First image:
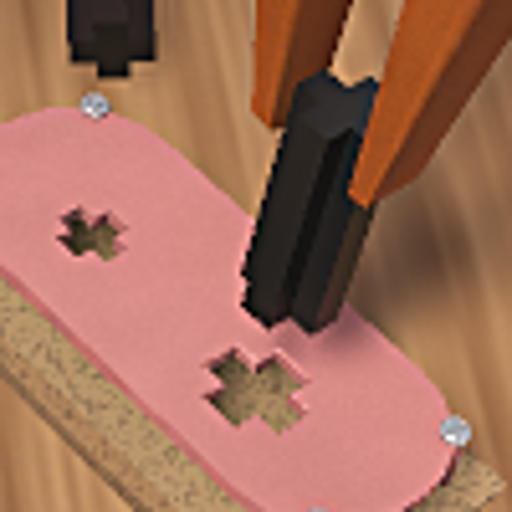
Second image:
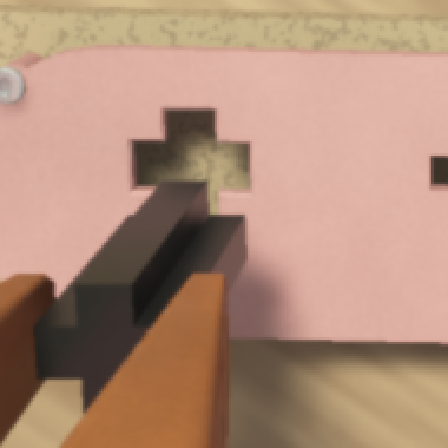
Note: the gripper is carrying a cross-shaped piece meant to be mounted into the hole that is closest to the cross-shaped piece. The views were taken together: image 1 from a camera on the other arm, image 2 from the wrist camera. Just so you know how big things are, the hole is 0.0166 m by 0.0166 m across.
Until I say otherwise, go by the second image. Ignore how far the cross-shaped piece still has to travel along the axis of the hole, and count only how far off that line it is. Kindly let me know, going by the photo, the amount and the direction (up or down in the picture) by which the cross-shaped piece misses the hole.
Down, 5 mm

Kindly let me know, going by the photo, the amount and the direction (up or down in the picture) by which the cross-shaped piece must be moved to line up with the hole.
Up, 5 mm

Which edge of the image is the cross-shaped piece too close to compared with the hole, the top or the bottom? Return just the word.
bottom

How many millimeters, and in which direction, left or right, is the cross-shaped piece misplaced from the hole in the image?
3 mm, right

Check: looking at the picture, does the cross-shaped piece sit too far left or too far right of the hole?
Too far right

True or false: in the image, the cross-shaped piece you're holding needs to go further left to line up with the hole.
True
